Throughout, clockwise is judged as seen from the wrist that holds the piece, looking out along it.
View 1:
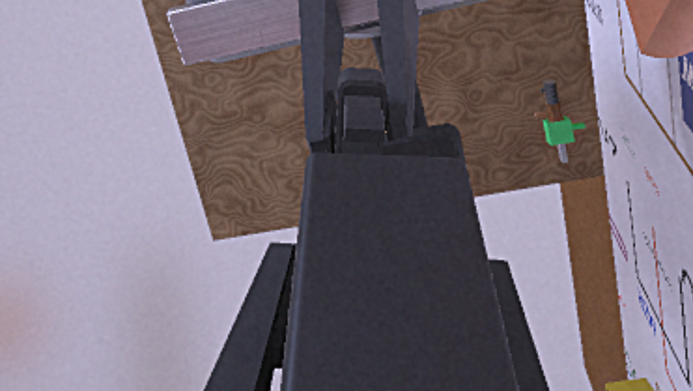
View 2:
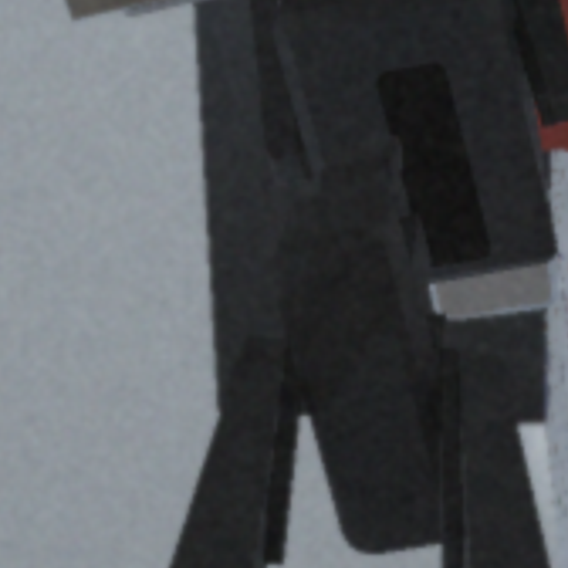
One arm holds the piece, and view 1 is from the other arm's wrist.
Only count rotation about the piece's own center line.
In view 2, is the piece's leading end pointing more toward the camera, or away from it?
away
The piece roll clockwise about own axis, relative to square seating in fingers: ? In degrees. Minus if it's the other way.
-17
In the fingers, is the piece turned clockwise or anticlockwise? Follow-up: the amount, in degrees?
anticlockwise, 17 degrees
